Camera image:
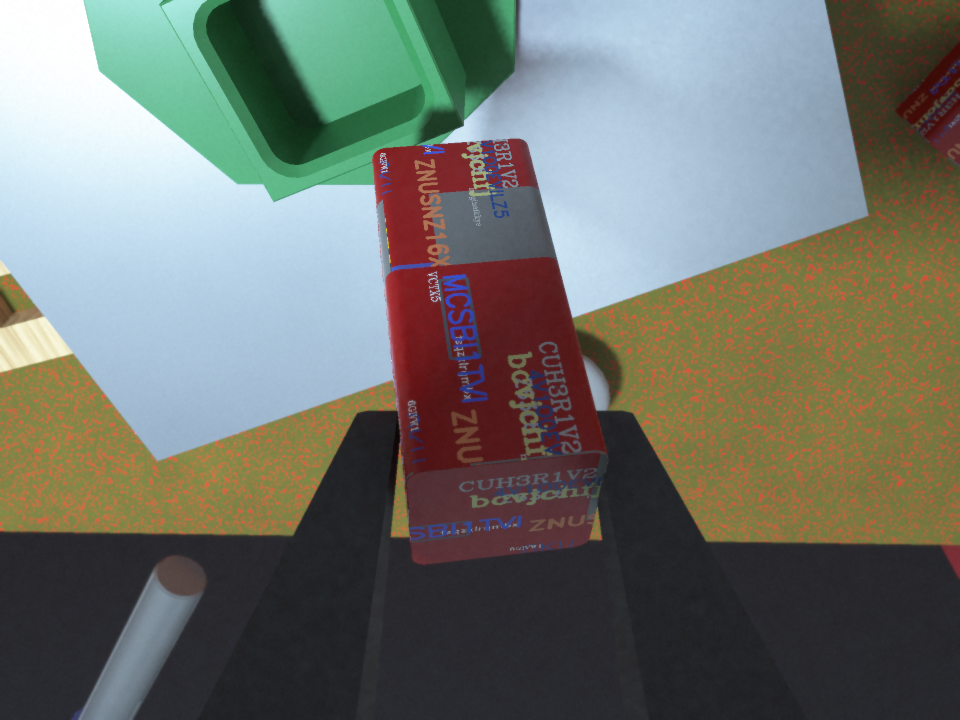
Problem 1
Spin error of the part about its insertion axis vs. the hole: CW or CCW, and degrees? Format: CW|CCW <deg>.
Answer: CW 22
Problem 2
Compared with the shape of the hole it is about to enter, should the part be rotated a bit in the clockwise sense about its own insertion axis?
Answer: No
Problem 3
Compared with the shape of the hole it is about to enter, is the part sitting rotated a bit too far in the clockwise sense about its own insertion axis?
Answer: Yes
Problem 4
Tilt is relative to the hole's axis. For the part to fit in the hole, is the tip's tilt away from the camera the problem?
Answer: No
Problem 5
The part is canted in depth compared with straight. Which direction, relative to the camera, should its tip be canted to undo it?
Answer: Away from the camera
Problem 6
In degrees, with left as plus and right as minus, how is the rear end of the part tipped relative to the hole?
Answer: -12°
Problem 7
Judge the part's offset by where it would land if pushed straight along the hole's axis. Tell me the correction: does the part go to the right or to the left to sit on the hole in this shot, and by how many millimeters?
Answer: To the left, 31.1 millimeters
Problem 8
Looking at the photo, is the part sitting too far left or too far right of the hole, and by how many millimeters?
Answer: Too far right, 31.1 mm
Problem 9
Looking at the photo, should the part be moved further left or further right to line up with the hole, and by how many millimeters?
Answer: Further left, 31.1 mm
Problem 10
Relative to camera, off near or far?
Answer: Far
